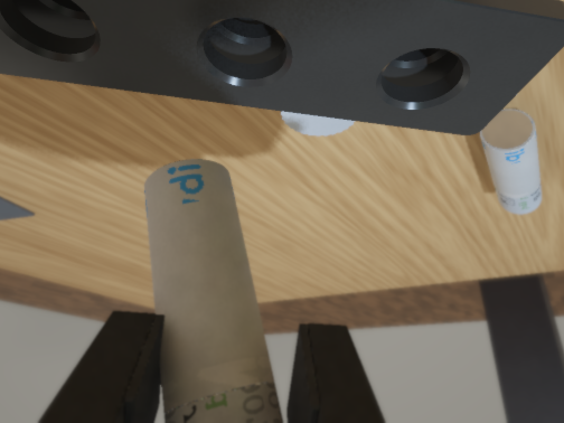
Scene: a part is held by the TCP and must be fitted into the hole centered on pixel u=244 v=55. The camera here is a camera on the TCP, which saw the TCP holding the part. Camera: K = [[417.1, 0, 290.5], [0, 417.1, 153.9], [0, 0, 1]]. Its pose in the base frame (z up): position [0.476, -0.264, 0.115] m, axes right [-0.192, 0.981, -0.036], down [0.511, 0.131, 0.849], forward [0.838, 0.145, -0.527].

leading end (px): [188, 182]
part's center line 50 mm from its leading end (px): [222, 406]
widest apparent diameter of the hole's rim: 85 px
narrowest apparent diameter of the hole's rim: 60 px
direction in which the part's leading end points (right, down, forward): [-0.26, -0.81, 0.53]
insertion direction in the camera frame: [0.04, -0.85, 0.53]
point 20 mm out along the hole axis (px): [236, 118]
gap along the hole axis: 29.1 mm
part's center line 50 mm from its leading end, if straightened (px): [144, 417]
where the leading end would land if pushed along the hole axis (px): [204, 92]
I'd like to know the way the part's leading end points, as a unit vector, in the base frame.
[0.08, -0.28, -0.96]
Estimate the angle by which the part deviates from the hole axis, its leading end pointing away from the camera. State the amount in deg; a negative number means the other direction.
+5
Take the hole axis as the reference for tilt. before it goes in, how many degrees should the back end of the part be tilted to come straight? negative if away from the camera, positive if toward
-5°
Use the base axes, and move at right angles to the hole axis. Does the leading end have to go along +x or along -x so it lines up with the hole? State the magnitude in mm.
-x, 17.3 mm
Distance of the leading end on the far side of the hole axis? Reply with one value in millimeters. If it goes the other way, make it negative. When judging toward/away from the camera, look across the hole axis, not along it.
+17.8
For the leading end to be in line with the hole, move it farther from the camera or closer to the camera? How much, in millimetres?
closer, 17.8 mm
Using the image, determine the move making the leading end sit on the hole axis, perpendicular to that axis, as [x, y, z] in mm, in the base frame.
[-17.3, 9.8, 0.0]
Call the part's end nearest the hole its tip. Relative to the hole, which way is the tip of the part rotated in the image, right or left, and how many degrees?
Left, 16 degrees
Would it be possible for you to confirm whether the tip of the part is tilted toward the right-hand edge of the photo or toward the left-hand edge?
It is tilted toward the left-hand edge.
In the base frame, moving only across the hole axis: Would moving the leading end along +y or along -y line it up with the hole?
+y
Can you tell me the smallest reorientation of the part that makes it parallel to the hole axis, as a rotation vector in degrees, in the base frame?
[17, 5, 0]
